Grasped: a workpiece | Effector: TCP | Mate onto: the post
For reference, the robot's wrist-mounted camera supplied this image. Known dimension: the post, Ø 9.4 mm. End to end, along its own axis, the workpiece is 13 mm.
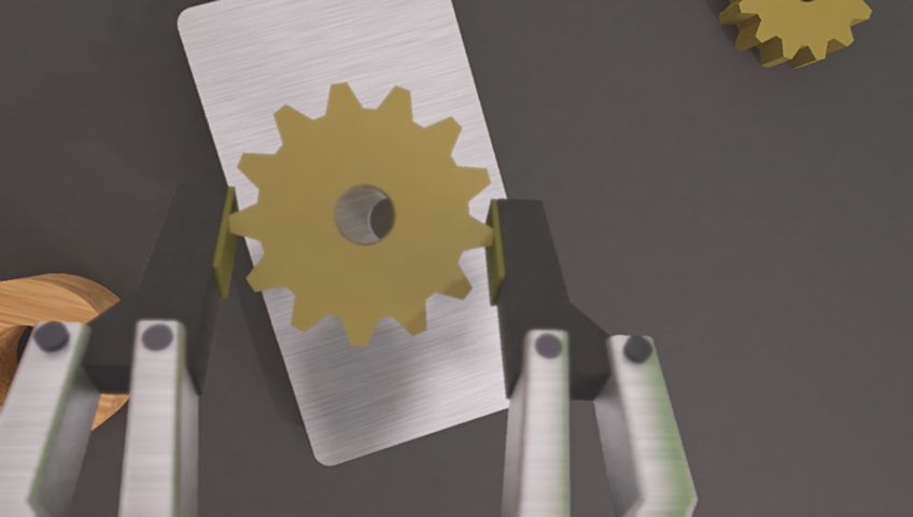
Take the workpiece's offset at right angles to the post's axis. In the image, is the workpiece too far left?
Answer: Yes

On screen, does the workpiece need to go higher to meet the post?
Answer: No

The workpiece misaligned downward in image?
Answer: No
